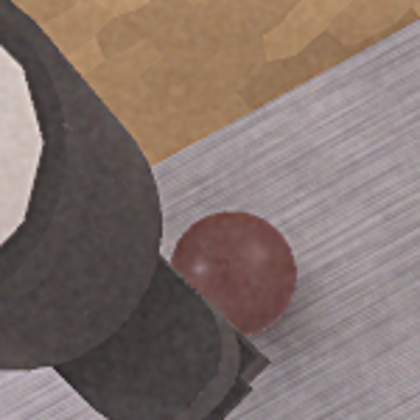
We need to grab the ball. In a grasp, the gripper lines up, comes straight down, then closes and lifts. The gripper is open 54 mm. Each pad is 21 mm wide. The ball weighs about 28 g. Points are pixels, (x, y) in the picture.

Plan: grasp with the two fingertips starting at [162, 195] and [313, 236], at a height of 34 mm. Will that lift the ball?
No
